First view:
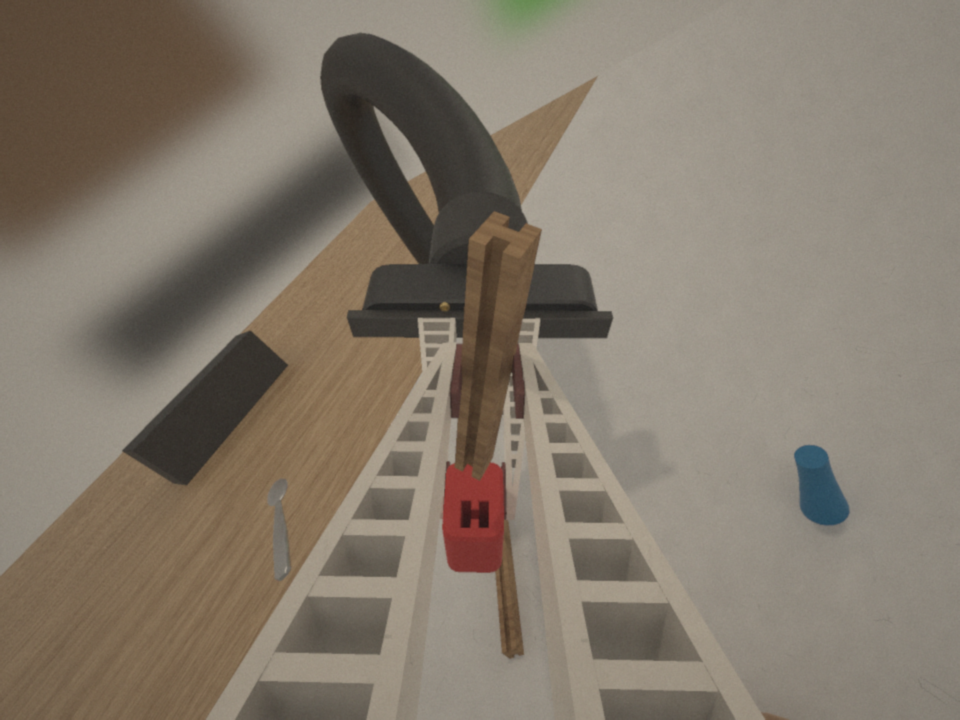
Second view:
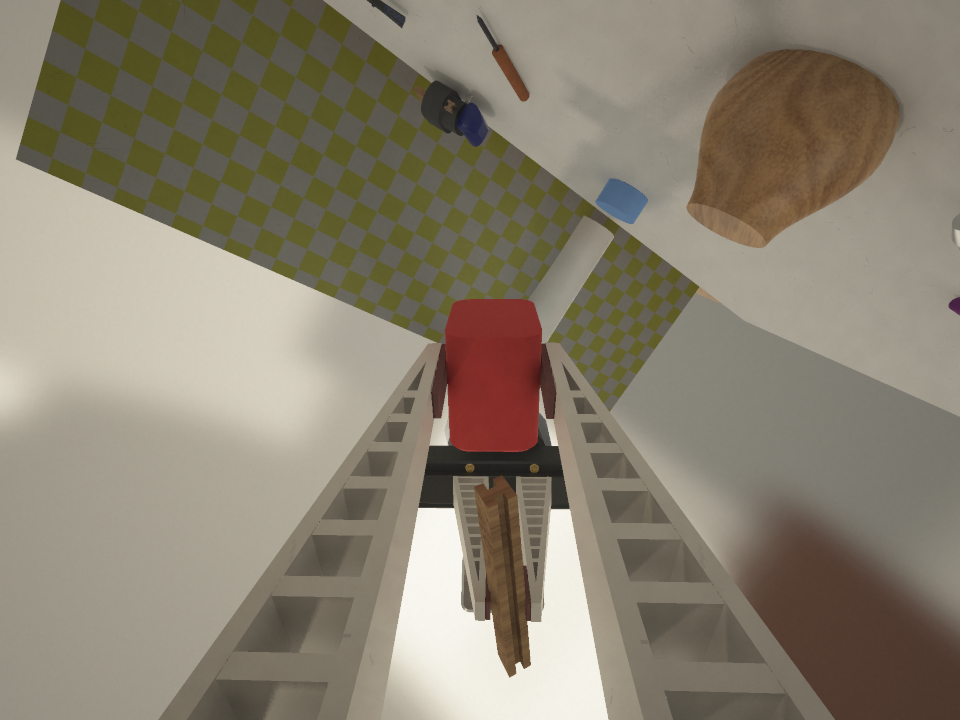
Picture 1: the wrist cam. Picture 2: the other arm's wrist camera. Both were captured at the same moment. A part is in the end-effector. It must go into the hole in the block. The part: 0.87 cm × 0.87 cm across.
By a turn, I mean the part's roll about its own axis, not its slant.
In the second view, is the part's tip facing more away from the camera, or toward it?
Toward
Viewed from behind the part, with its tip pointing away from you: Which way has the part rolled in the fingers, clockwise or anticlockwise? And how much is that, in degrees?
Clockwise, 27°
